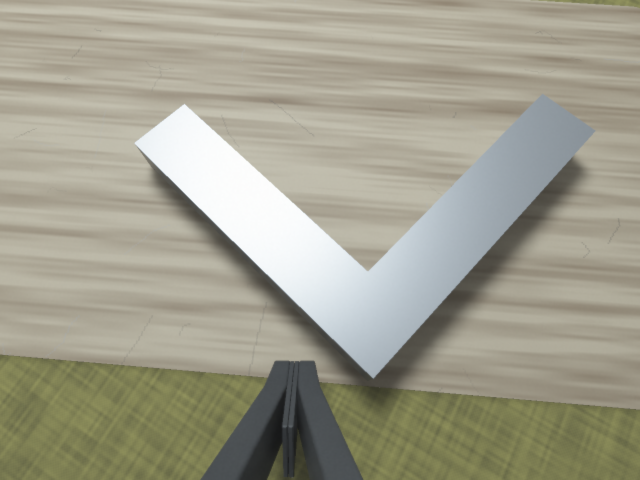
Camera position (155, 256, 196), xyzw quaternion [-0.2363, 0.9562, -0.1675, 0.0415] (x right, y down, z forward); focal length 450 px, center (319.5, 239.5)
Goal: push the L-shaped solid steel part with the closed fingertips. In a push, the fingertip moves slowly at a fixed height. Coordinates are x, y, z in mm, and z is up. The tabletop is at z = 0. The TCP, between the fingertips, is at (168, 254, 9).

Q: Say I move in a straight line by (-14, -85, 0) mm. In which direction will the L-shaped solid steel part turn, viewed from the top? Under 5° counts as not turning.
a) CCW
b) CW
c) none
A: a

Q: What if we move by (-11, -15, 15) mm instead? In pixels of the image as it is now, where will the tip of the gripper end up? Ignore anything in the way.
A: (337, 356)

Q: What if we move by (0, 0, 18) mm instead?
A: (292, 379)
